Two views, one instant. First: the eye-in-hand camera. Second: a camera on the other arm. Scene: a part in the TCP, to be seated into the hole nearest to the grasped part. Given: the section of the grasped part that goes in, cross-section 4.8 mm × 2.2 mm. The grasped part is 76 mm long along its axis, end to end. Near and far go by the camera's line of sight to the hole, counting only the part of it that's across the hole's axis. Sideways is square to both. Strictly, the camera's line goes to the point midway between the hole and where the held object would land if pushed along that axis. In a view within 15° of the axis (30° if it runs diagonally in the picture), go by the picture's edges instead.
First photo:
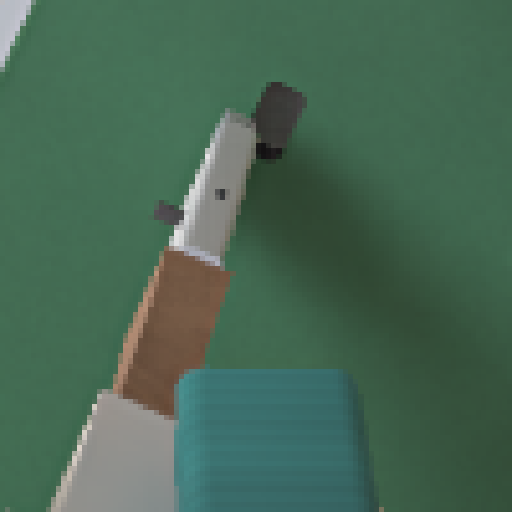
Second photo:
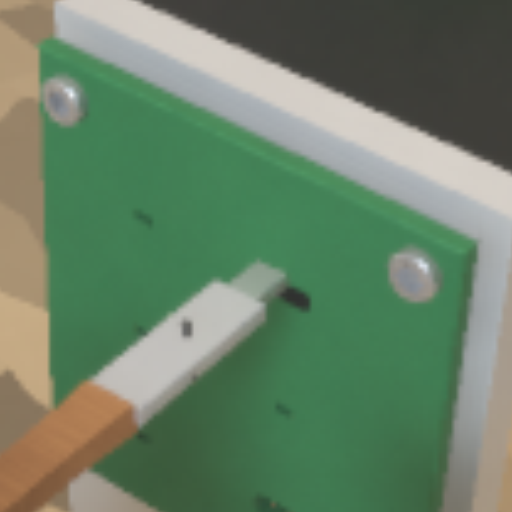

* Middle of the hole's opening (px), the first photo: [273, 121]
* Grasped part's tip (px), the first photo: [229, 144]
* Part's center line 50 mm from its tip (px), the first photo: [125, 479]
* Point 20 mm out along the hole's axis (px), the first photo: [220, 221]
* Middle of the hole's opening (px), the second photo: [291, 295]
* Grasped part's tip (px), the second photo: [272, 273]
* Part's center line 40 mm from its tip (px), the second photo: [31, 472]
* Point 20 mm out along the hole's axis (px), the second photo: [180, 379]
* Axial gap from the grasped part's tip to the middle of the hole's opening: 0.2 mm
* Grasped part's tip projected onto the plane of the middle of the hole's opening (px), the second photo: [273, 272]
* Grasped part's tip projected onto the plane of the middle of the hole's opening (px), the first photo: [229, 143]
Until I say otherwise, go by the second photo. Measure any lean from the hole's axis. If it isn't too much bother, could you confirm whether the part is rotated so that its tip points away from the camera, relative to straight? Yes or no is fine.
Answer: No
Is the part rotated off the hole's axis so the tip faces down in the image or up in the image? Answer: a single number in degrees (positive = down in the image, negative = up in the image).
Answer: -2
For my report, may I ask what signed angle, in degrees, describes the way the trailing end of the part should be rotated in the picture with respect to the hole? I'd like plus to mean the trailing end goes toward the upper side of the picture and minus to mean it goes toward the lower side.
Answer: +2°
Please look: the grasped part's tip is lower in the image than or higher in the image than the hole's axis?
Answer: Higher
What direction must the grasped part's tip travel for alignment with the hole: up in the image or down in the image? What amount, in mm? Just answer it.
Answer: Down, 3.4 mm
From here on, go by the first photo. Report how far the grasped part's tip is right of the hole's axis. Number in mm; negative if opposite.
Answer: -1.9
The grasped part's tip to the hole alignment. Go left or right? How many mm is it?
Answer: Right, 1.9 mm
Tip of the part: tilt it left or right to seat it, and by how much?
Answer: Right by 4°
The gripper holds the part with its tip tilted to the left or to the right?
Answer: The tip is tilted to the left.
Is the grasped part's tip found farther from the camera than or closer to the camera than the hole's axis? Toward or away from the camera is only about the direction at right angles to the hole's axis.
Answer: Farther
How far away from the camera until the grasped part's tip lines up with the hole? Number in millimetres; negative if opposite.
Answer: -2.8
